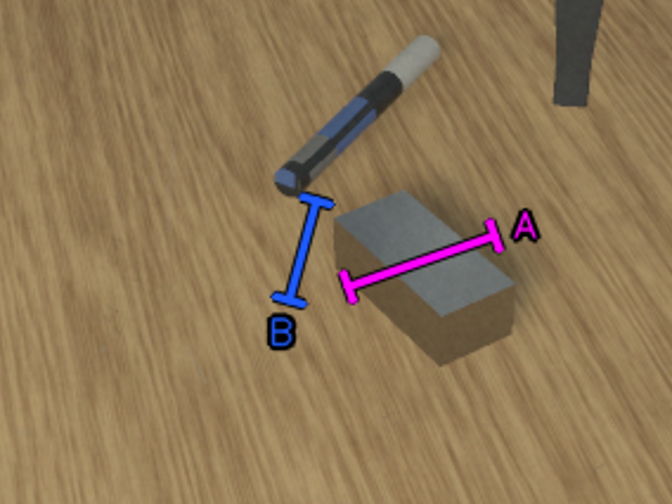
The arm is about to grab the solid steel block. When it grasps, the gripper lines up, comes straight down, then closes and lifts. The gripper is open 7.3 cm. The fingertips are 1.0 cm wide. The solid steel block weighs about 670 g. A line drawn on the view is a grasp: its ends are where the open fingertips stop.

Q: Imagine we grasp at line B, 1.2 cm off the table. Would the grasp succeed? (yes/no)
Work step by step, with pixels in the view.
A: Open fingertips: (289, 300) and (316, 200)
Way in: clear.
Between the pads: nothing. They close 0.9 cm to the side of it.
Answer: no
